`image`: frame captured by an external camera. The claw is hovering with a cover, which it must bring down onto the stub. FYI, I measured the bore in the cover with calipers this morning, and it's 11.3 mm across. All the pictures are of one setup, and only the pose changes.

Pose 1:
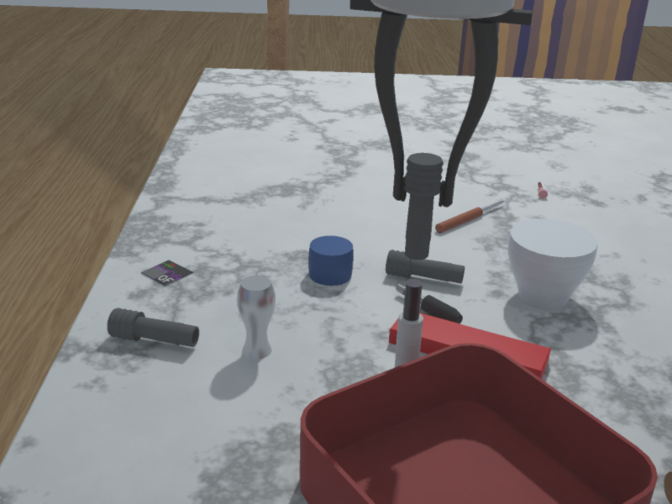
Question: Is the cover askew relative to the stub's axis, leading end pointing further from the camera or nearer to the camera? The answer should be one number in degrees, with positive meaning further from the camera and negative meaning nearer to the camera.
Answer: 0

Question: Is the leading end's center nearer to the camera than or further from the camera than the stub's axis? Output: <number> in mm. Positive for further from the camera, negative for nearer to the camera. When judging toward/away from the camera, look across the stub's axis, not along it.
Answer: 0.0

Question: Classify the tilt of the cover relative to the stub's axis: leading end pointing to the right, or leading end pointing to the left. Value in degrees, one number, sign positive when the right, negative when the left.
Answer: 0

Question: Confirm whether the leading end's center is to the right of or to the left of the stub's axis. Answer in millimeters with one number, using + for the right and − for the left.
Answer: 0.0

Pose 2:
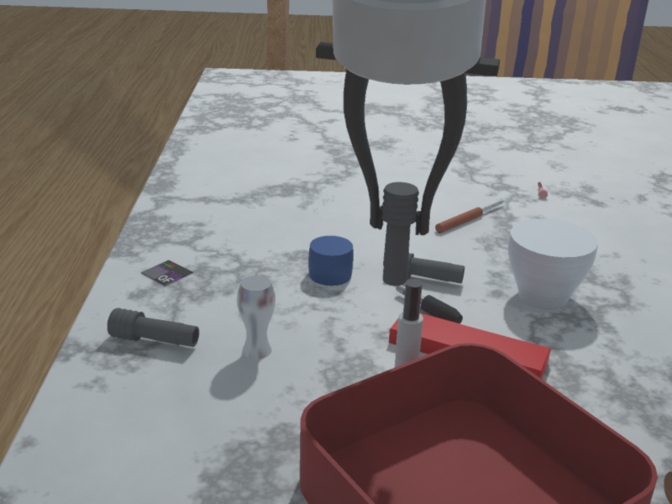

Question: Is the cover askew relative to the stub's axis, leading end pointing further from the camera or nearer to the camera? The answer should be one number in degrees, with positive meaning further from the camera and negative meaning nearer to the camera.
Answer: 0

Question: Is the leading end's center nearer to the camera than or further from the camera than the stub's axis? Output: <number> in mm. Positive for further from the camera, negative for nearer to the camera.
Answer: 0.8

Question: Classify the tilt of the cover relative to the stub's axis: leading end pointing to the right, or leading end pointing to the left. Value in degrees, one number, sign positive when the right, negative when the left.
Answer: 0

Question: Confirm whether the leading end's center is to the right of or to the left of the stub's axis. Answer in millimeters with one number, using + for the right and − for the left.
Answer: -12.3

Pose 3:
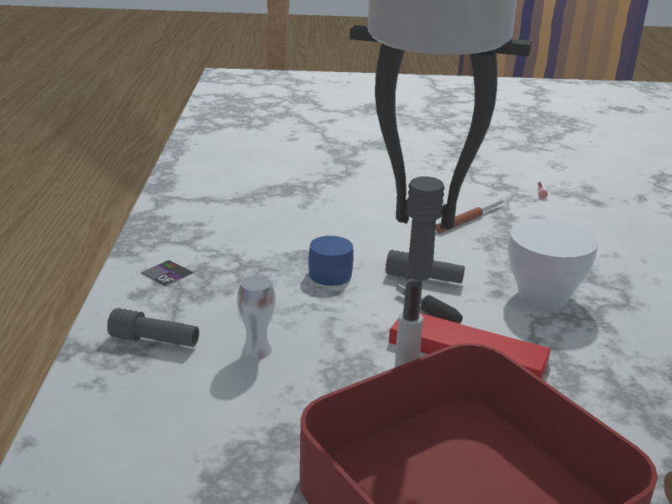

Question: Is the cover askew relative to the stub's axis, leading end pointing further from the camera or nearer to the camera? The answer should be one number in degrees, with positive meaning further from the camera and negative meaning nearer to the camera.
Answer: 3

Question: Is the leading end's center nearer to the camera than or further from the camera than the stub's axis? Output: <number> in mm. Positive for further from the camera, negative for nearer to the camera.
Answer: 1.6

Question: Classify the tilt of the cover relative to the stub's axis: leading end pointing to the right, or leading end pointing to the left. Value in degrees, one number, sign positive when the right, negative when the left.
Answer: 1

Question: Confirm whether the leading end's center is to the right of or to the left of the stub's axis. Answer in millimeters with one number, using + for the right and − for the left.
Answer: 3.1

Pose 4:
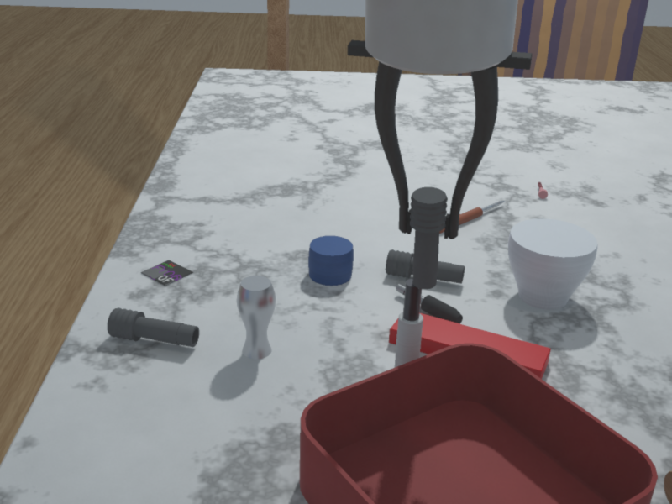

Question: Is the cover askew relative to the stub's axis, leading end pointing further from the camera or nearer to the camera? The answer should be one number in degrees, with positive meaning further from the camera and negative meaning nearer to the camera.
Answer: 6

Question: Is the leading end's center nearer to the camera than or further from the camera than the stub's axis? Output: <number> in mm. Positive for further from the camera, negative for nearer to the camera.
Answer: -0.1

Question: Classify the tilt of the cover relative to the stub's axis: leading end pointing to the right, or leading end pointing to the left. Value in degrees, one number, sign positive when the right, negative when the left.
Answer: 2

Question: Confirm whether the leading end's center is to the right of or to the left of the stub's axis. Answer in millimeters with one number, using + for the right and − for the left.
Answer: 6.4

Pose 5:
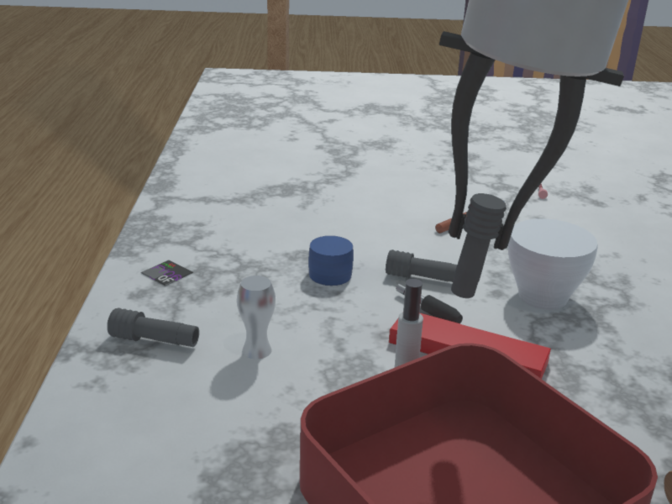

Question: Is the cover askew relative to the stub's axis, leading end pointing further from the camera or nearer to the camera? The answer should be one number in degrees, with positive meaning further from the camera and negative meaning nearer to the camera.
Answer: 0

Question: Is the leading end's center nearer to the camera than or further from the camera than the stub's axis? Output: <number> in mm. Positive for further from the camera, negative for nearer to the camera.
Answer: -6.9

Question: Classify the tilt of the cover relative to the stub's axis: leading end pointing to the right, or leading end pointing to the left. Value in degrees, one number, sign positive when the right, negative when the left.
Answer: -8

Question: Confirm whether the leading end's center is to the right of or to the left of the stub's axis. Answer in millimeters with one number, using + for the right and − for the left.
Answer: 30.0

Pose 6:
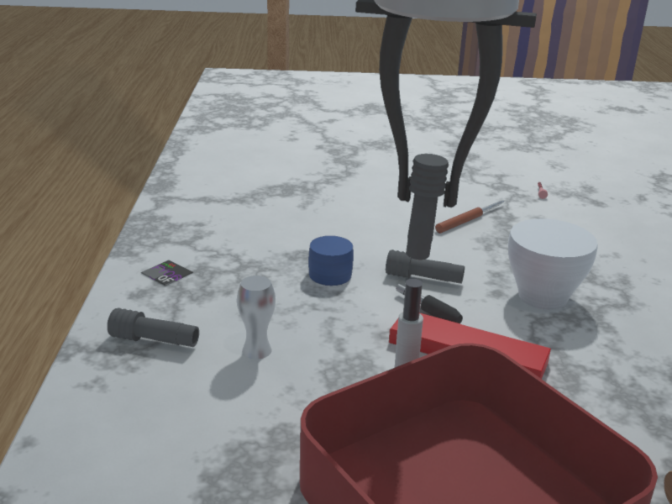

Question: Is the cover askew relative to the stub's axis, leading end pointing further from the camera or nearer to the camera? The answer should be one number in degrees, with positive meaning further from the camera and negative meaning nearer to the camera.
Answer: -1

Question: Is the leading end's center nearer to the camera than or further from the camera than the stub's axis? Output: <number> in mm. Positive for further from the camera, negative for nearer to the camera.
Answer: 4.2

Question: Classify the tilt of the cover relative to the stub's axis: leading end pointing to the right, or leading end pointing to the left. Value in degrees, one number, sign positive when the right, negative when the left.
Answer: -3

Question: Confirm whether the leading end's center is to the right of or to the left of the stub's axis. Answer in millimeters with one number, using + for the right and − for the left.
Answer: 0.6

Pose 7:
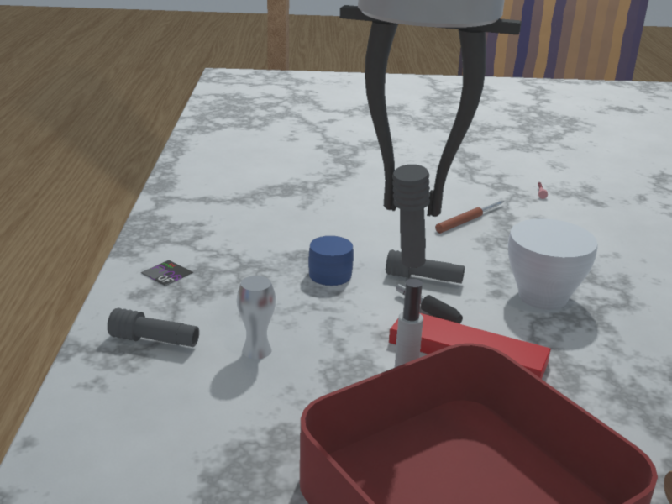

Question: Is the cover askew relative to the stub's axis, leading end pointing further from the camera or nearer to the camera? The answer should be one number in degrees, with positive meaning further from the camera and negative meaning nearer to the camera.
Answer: 8

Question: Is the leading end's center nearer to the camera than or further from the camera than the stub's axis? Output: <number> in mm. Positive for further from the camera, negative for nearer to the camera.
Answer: 0.2

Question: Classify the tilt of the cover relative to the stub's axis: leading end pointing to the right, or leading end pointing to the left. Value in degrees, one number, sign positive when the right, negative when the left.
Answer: 6

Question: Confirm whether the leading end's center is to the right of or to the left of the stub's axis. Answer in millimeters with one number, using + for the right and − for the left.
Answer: -1.5

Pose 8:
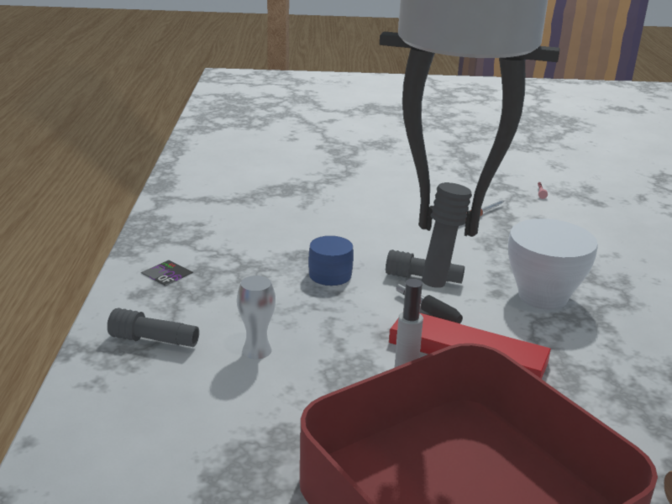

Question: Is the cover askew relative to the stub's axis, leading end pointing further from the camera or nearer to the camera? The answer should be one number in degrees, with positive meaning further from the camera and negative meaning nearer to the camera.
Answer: -4

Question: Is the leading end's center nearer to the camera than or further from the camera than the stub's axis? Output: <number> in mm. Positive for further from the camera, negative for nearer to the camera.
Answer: -0.8

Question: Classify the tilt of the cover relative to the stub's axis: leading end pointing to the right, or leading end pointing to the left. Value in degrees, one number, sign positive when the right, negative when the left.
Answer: -6

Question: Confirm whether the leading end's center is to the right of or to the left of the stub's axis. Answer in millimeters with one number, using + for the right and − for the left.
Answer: 11.7
